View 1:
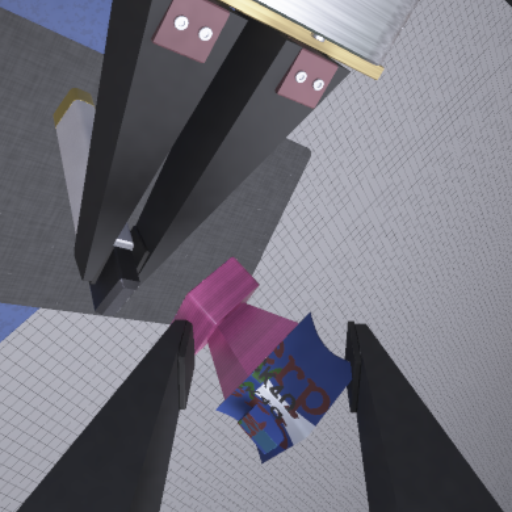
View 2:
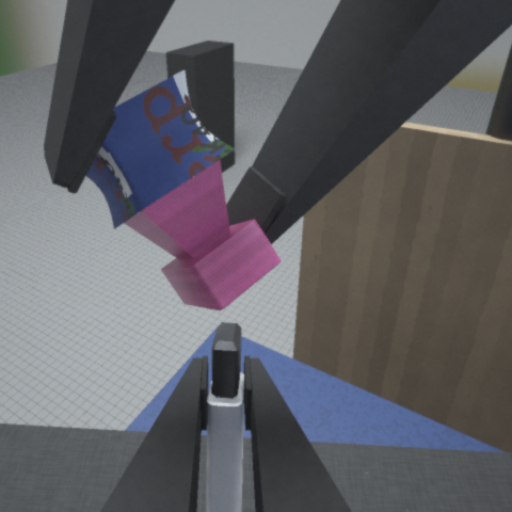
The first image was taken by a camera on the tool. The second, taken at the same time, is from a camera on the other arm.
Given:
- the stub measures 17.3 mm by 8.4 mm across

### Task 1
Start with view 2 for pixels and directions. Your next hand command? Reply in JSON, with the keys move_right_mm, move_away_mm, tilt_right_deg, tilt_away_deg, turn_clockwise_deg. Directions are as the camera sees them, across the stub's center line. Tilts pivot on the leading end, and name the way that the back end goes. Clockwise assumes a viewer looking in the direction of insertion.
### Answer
{"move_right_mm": -0.4, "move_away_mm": 37.9, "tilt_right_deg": 34, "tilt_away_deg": -4, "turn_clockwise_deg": 32}

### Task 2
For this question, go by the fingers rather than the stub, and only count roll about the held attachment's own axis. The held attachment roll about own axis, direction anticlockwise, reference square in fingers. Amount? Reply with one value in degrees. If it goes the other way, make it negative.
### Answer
-27

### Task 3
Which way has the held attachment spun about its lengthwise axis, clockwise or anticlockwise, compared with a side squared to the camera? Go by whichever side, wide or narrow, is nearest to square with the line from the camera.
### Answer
anticlockwise
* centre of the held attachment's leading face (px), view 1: (199, 293)
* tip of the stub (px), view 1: (118, 302)
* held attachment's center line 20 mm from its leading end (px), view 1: (248, 347)
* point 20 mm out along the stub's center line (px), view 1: (130, 351)
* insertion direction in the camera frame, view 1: [-0.40, -0.57, 0.72]
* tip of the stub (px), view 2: (227, 331)
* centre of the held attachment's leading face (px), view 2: (229, 284)
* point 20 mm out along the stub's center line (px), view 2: (228, 272)
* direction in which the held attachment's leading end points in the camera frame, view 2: [0.55, 0.83, 0.08]
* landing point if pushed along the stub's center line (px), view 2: (227, 401)
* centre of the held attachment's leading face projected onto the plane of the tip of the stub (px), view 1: (172, 221)
